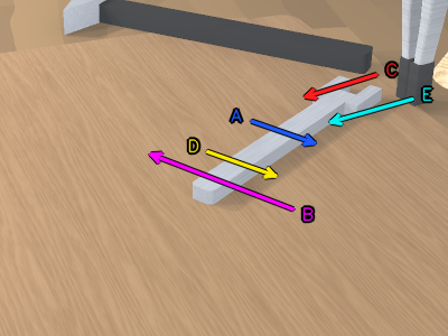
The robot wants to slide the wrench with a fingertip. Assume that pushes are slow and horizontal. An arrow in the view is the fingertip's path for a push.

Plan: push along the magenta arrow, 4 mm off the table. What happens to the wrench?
It slides, and turns clockwise by about 30° (seen from above).

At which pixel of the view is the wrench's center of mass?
(295, 131)

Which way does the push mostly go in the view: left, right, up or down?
left

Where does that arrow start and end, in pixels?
From (292, 209) to (151, 154)
